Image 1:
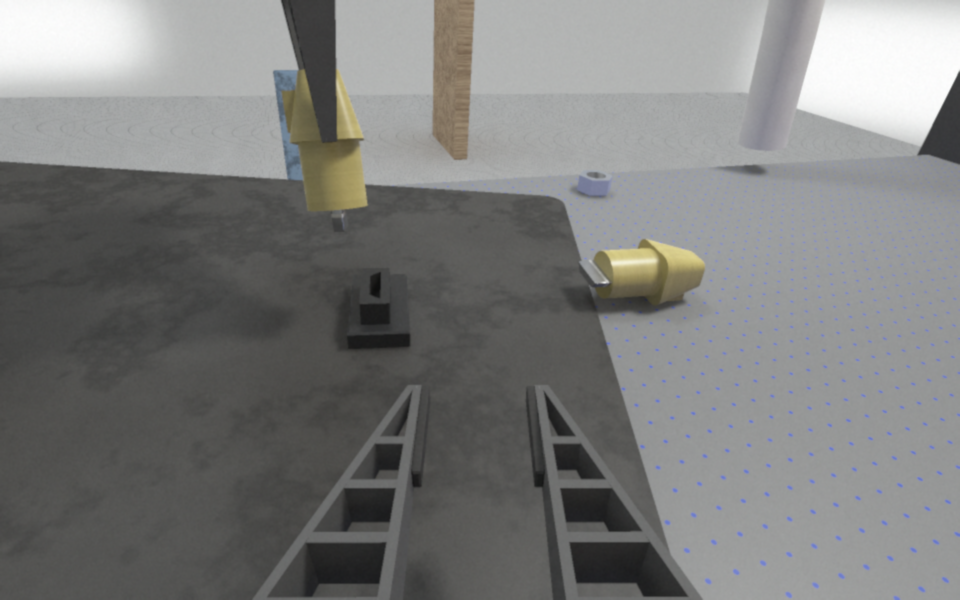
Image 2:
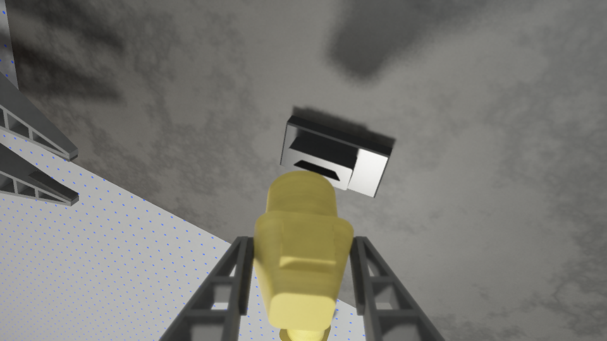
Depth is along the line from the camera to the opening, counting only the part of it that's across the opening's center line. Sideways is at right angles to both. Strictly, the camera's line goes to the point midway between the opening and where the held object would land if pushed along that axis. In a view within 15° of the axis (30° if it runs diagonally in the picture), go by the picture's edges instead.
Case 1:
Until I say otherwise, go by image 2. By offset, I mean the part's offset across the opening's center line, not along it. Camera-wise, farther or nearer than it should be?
Nearer

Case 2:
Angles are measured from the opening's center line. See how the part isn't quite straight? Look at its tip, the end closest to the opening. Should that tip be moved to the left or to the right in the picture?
Right

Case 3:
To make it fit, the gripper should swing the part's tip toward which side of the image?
Right

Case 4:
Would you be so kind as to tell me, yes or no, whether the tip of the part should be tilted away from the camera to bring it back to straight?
No

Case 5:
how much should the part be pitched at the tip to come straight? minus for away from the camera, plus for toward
+9°

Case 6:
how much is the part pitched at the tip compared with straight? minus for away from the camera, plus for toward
-9°

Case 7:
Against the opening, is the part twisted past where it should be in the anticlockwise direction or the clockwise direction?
anticlockwise

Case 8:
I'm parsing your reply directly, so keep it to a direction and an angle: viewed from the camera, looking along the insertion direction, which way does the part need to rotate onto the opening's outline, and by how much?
clockwise 2°

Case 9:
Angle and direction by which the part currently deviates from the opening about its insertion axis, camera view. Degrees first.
2° counterclockwise
